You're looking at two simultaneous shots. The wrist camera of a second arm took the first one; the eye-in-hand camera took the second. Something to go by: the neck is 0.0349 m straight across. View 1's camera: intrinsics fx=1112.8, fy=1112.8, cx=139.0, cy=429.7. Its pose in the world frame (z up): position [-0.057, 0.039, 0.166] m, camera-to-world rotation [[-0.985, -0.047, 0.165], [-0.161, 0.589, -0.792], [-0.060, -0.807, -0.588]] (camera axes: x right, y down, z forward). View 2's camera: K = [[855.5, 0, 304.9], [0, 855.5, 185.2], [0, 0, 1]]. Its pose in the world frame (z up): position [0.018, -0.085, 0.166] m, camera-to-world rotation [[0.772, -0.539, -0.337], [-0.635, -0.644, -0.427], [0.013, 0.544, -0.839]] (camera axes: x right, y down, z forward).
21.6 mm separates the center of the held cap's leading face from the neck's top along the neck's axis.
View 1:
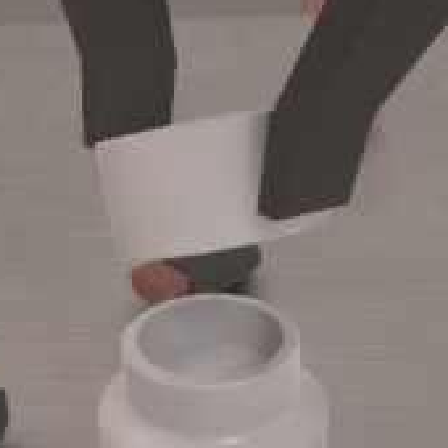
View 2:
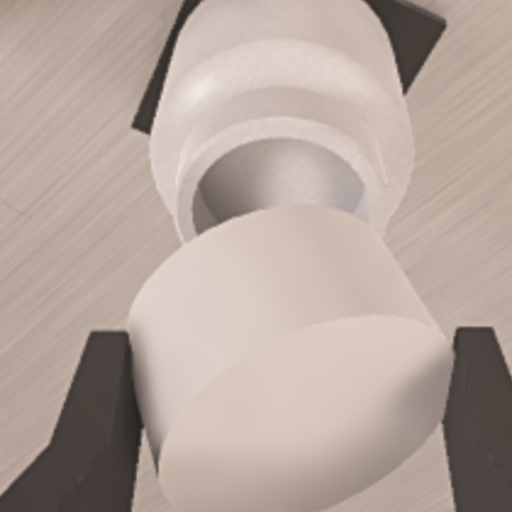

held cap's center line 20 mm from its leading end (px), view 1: [203, 123]

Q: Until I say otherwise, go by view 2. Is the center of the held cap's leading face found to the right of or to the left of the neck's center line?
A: left

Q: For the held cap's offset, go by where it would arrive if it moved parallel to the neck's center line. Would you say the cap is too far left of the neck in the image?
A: Yes
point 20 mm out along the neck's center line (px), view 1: [207, 242]
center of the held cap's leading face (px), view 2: [263, 314]
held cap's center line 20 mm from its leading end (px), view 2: [314, 428]

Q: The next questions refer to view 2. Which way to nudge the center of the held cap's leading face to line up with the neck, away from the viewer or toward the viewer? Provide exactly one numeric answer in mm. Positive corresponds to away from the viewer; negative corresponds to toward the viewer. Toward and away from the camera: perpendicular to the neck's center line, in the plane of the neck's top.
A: -2

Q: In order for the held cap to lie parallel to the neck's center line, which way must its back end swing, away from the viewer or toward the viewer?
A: toward
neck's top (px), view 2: [281, 214]
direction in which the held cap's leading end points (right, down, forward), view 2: [-0.35, -0.60, 0.72]
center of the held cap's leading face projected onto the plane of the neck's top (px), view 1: [225, 336]
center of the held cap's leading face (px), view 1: [223, 235]

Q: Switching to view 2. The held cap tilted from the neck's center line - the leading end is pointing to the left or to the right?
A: left

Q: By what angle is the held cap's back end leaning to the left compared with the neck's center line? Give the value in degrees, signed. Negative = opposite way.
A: -20
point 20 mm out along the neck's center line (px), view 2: [279, 296]
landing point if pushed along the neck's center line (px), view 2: [267, 224]
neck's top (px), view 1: [210, 336]
